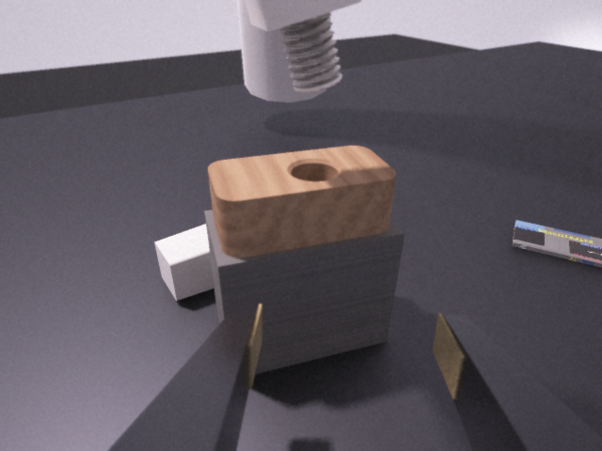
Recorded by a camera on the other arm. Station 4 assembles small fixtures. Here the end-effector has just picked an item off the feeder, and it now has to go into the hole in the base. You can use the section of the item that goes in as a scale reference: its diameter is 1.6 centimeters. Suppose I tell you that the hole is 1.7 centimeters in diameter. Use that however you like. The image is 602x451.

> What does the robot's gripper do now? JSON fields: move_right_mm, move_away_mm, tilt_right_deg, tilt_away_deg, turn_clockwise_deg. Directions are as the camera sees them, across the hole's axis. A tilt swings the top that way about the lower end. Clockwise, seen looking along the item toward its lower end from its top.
{"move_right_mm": -0.3, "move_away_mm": 1.9, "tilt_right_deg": 14, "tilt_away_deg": 2, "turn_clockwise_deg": 0}
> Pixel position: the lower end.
(318, 83)
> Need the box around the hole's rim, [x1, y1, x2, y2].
[290, 159, 338, 179]
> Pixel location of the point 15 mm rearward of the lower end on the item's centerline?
(306, 33)
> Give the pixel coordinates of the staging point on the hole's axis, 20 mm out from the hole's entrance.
(316, 113)
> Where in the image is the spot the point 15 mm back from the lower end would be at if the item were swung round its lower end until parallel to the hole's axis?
(319, 31)
